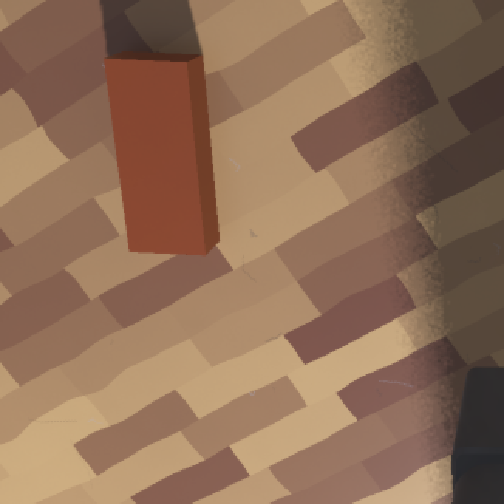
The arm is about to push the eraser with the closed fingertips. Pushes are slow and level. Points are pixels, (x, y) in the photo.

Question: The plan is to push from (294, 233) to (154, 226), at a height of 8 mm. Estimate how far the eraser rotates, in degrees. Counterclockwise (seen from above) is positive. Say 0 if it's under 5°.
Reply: -42
